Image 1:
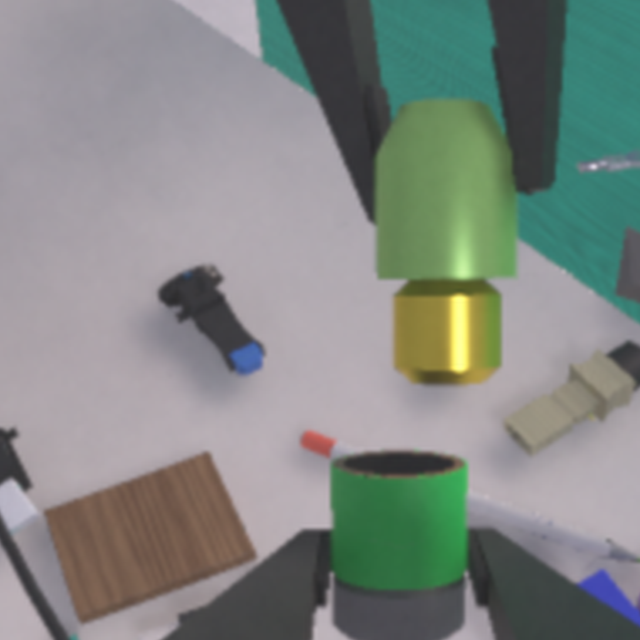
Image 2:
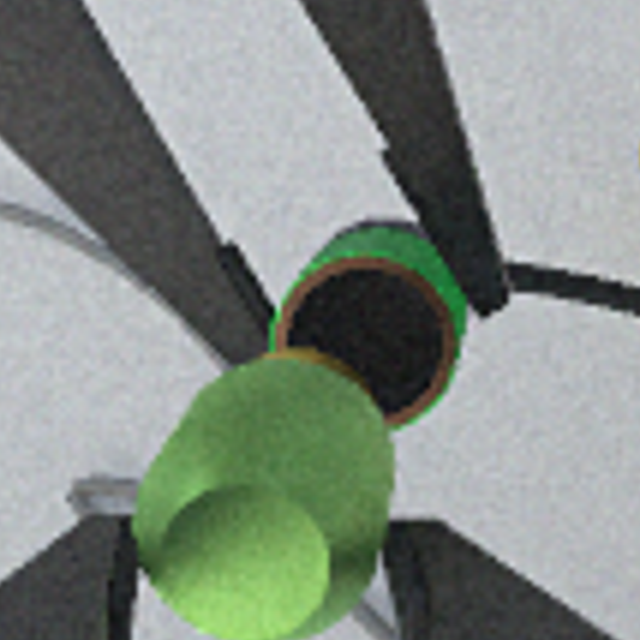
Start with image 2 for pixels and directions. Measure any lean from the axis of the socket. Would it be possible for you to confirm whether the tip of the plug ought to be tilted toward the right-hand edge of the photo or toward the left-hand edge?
It ought to be tilted toward the right-hand edge.
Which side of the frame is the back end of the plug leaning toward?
Right
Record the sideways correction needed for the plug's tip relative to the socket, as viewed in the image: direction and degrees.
Right, 2°
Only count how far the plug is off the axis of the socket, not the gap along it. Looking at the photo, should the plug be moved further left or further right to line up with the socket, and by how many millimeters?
Further right, 4.7 mm
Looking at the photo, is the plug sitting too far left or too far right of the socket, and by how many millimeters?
Too far left, 4.7 mm
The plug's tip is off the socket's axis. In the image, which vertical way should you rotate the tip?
Down
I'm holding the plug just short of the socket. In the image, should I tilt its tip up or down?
Down
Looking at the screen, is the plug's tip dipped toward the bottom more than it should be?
No
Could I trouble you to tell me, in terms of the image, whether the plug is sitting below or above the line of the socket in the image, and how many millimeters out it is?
Below, 5.0 mm
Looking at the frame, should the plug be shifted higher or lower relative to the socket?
Higher
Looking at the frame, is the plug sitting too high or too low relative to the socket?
Too low
